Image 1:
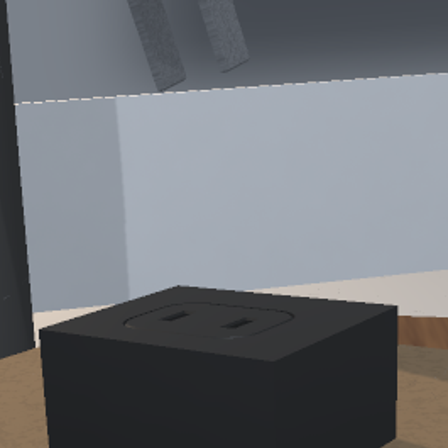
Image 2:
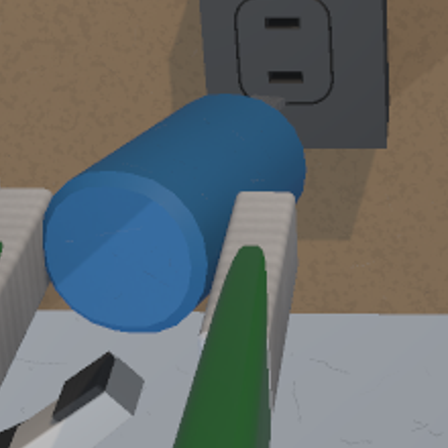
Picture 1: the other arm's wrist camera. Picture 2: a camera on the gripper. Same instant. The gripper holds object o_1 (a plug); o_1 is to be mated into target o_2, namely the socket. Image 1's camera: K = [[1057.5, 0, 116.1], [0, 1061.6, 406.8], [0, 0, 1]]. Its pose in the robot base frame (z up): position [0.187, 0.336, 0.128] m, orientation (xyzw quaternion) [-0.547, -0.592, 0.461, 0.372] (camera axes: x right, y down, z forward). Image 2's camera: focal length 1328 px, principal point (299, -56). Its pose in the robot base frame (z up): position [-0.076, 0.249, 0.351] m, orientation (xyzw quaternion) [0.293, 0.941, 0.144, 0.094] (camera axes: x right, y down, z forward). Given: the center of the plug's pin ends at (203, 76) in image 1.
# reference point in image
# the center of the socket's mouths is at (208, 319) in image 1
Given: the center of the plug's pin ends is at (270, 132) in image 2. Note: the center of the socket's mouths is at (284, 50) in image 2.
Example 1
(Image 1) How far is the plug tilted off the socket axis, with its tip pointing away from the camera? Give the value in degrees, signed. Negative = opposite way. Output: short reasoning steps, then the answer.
If it were straight, the plug would be seen about 90° from end-on
It's seen about 85° from end-on
Its back end leans 90 - 85 = 5° nearer to the camera, so its tip points further from the camera
Answer: 5

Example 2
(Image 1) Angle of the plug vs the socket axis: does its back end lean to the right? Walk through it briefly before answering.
Tip at (203, 76)
10 mm back along its center line: (183, 12)
If it were straight, that would be at (201, 8)
The difference has a component of 18.1 px to the left
At about 6.51 px/mm, that's 18.1 / 6.51 = 2.8 mm
Its back end leans asin(2.8 / 10) = 16° that way, so its tip points to the right
Answer: No

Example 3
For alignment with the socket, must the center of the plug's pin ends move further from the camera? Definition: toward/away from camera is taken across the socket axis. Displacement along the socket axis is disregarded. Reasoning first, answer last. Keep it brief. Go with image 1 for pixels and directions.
Image 1: tip at (203, 76), socket at (208, 319)
Image 2: tip at (270, 132), socket at (284, 50)
Let g be the gap along the axis, d the offset away from image 1's camera, and s the offset to the right in image 1
s ≈ 0.8 mm
In image 1 it looks 37.8 mm out along the axis: 0.97 g + 0.22 d = 37.8
In image 2 it looks 15.6 mm out along the axis: 0.41 g - 0.72 d + 0.56 s = 15.6
Solving: g = 38.7 mm, d = 1.0 mm
Answer: No
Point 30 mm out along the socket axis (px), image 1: (200, 133)
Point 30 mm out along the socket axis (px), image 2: (268, 112)
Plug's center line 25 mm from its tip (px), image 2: (220, 172)
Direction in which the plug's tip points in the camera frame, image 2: [0.32, -0.15, 0.93]
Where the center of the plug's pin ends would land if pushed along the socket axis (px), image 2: (290, 50)
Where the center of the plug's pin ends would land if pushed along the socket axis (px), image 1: (212, 317)

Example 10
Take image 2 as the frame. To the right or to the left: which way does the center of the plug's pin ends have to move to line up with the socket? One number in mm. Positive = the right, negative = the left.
-1.3

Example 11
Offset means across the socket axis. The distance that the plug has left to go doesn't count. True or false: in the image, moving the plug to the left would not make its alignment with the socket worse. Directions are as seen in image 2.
True
